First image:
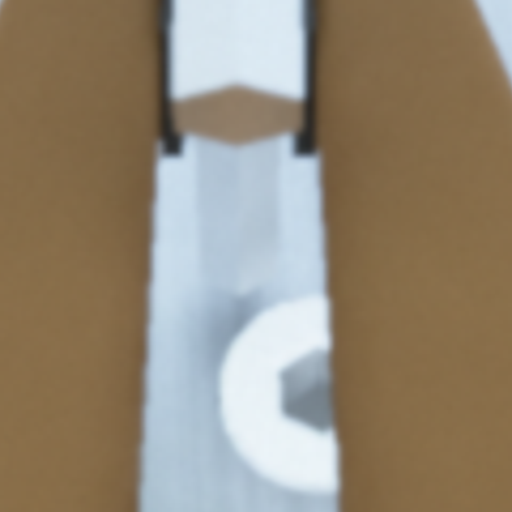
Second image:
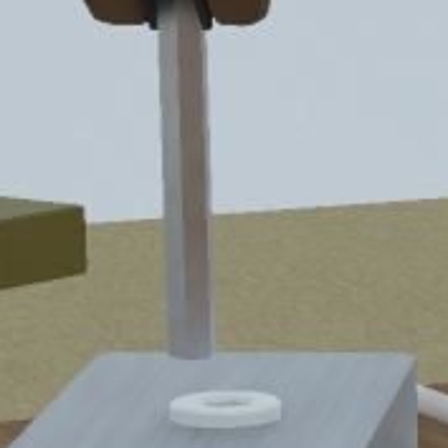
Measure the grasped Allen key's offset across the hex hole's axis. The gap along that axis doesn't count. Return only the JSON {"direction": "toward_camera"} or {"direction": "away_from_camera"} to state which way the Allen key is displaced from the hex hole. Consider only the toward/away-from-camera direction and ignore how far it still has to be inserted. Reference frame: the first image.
{"direction": "away_from_camera"}

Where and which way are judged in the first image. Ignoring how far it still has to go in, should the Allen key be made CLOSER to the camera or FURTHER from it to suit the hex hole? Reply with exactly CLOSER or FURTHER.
CLOSER

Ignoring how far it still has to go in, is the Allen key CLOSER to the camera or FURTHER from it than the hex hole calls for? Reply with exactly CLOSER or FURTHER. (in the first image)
FURTHER

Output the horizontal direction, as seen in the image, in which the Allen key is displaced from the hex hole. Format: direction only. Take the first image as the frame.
left

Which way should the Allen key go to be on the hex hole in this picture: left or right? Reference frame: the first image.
right

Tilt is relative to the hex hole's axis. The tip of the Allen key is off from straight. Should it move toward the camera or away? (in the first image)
toward

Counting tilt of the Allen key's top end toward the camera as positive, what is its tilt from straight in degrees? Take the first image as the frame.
2°

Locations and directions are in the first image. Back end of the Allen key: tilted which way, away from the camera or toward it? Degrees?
Toward the camera, 2°
